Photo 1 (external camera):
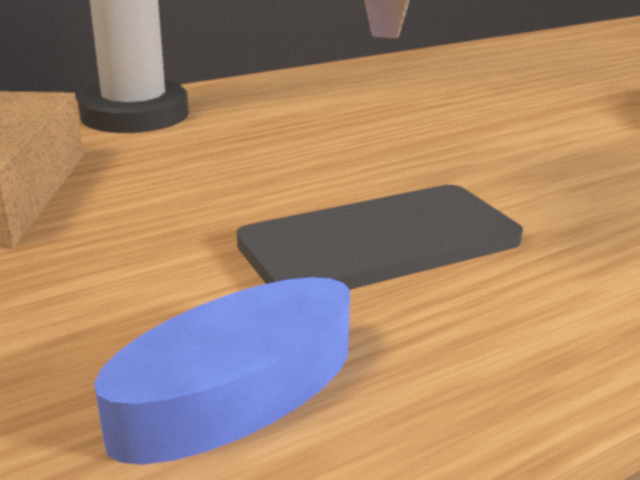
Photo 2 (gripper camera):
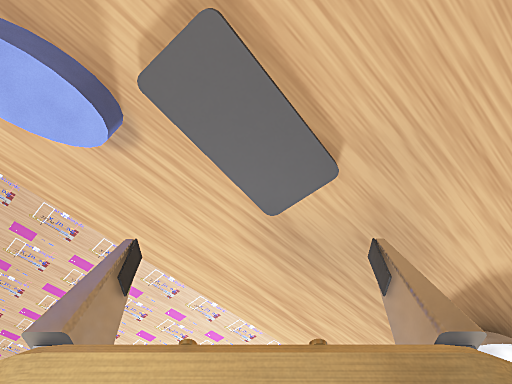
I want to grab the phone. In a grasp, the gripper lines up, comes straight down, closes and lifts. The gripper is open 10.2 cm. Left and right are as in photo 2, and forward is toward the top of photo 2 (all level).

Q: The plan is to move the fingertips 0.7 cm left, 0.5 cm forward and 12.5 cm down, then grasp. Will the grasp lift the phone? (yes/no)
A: no
